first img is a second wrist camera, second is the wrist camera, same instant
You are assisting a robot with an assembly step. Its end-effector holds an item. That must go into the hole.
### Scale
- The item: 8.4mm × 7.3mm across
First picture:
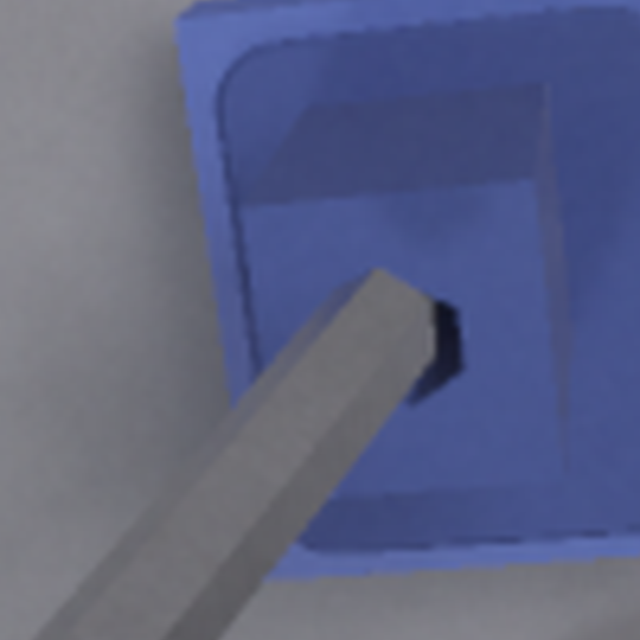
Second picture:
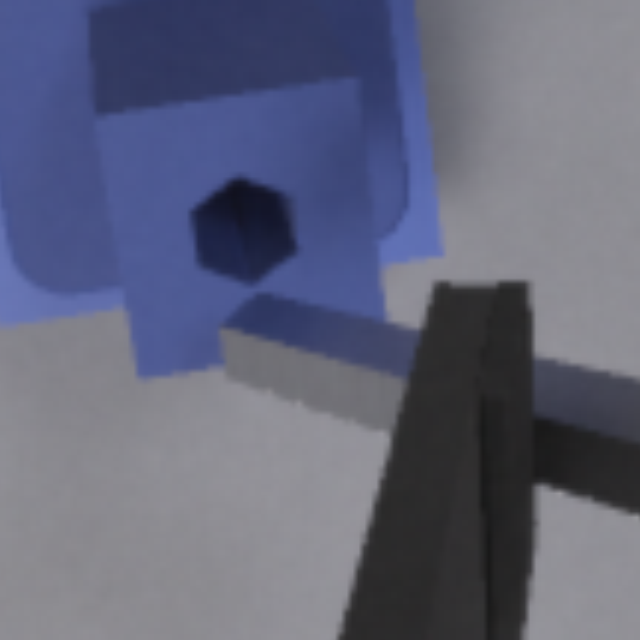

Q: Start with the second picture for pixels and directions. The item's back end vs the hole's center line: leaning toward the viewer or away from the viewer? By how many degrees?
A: toward, 9.7°
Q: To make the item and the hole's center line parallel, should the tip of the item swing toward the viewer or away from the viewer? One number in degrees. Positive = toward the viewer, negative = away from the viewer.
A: 9.7
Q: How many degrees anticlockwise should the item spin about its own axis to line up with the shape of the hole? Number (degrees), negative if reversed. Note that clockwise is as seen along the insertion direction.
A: 3.0
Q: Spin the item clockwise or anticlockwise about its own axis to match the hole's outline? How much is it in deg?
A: anticlockwise, 3.0°
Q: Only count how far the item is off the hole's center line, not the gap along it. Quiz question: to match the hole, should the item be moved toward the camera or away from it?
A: Toward it
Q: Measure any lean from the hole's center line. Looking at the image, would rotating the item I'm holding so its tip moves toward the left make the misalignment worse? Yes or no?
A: Yes
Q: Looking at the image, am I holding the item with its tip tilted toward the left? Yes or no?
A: Yes
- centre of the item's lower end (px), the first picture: (385, 320)
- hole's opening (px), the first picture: (404, 345)
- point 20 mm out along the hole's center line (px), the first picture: (379, 433)
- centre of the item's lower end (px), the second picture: (264, 343)
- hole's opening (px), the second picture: (245, 231)
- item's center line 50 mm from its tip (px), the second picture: (591, 436)
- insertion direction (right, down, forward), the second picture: [-0.28, -0.23, 0.93]
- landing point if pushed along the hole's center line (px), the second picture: (251, 291)
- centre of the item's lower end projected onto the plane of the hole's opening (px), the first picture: (399, 275)
